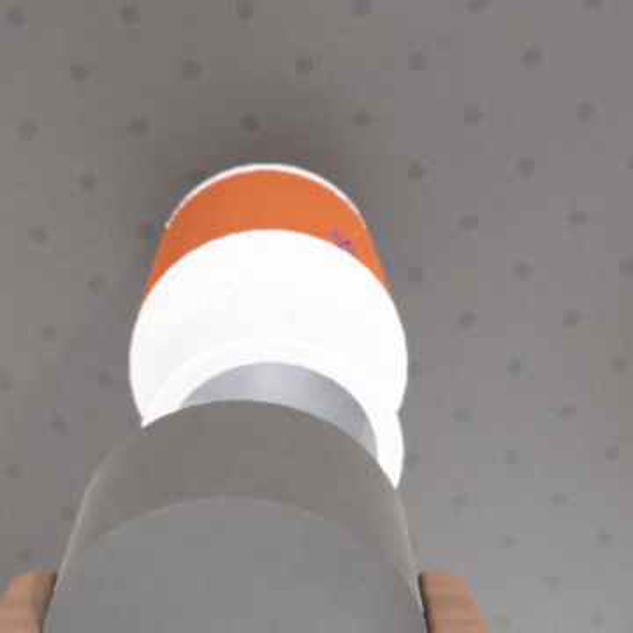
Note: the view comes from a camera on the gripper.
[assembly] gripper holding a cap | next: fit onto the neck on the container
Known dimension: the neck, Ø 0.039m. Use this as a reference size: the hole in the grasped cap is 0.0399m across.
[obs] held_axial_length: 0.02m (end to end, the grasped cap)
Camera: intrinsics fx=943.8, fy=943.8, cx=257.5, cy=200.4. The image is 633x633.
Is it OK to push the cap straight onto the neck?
No. Shift the cap 3.9 mm right and 4.2 mm towards the camera. Then slide it straight on.
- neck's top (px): (270, 459)
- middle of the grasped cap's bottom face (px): (242, 543)
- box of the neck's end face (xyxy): [143, 344, 396, 566]
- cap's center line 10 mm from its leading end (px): (239, 596)
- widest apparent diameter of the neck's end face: 253 px
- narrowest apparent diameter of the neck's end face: 221 px
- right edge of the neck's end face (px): (397, 459)
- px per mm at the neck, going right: 6.8
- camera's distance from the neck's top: 14.4 cm
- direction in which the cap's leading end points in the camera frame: [0.02, -0.32, 0.95]
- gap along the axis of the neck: 13.9 mm
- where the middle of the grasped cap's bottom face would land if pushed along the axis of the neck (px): (243, 484)
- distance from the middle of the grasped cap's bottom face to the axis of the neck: 5.7 mm
